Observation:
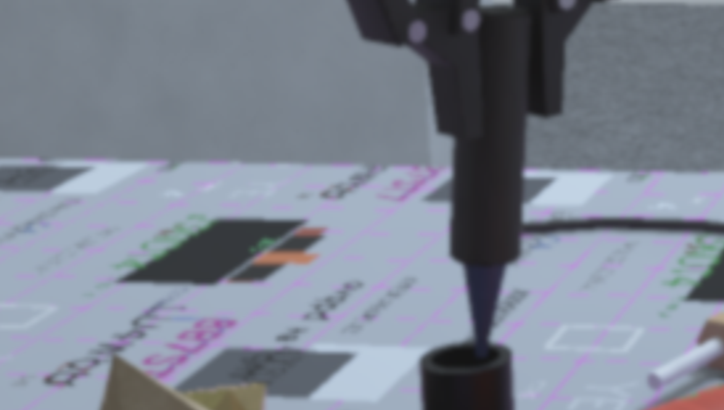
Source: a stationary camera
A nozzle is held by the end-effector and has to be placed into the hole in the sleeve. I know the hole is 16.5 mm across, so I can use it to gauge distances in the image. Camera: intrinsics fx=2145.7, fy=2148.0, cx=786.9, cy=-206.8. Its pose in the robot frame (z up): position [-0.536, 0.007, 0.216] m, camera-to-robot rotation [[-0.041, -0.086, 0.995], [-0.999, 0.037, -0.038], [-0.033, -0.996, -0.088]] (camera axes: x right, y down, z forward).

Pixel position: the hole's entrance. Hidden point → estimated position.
(465, 356)

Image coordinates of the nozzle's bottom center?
(481, 356)

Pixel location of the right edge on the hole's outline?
(501, 353)

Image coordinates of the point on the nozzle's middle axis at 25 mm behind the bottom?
(485, 249)

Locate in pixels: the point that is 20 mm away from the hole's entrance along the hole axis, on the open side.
(461, 273)

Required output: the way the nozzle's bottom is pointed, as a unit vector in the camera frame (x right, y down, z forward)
[-0.04, 1.00, 0.01]

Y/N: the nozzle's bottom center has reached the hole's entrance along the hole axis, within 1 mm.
Yes

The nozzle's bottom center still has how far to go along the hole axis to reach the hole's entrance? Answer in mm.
0.3 mm

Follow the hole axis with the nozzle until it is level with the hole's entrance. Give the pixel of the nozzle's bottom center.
(481, 357)

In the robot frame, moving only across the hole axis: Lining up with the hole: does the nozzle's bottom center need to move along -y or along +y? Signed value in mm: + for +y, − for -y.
3.7

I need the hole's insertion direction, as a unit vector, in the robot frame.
[0.00, 0.00, -1.00]

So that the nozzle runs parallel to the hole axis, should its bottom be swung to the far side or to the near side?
Far side

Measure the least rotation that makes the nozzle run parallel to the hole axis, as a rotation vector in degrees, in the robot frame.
[-4, -4, 0]

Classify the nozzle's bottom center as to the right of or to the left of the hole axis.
Right

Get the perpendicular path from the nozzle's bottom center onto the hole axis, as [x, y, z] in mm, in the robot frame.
[1.0, 3.7, 0.0]

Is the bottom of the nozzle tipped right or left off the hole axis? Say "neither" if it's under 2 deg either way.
Left

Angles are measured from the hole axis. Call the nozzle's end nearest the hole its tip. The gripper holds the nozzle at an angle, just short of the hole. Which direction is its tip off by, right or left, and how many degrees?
Left, 5 degrees

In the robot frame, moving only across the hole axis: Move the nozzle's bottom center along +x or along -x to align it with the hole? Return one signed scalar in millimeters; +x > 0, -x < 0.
1.0
